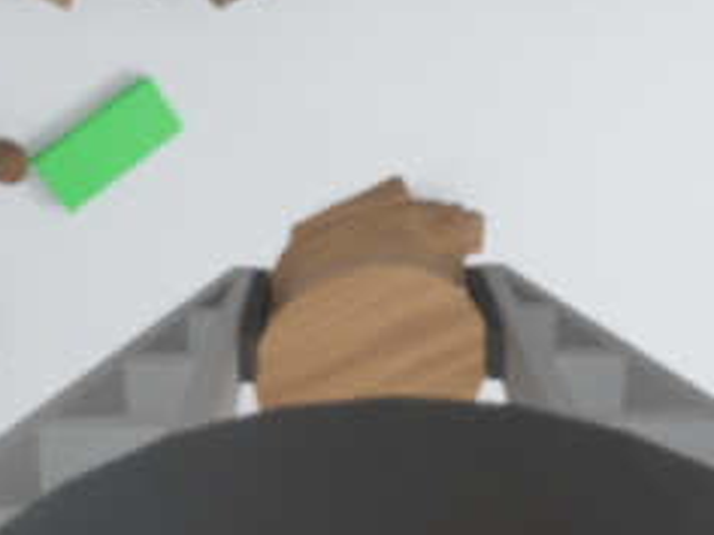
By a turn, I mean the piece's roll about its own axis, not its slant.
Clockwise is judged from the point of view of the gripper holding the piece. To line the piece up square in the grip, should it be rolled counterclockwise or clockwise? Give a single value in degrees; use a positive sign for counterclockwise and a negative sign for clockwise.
-26
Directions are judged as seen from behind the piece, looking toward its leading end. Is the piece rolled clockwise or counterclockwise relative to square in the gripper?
counterclockwise
